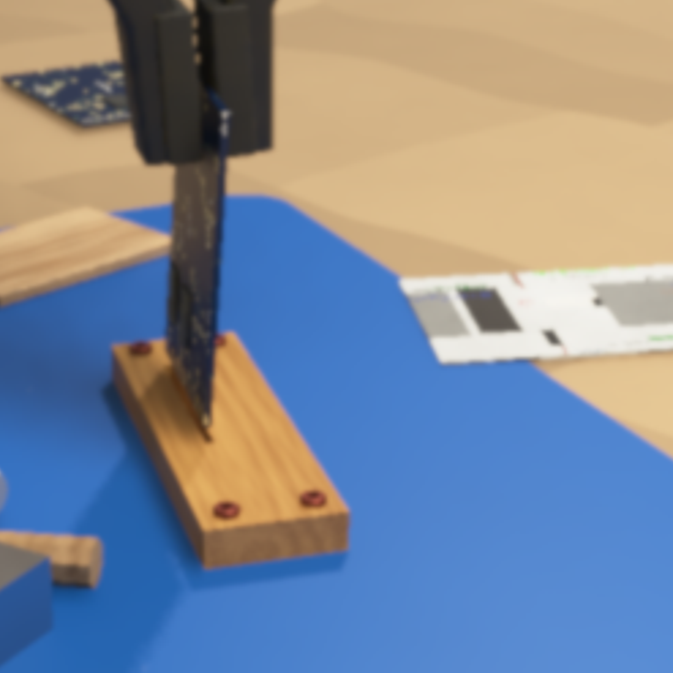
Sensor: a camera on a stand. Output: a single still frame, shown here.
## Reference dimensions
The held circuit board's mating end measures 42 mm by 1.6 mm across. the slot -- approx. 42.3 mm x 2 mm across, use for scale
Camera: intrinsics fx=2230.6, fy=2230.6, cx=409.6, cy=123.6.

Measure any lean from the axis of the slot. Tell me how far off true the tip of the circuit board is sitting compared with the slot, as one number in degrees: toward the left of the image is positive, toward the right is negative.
4°
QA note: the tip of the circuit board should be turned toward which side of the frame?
Right
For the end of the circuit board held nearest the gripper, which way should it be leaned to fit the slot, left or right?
left
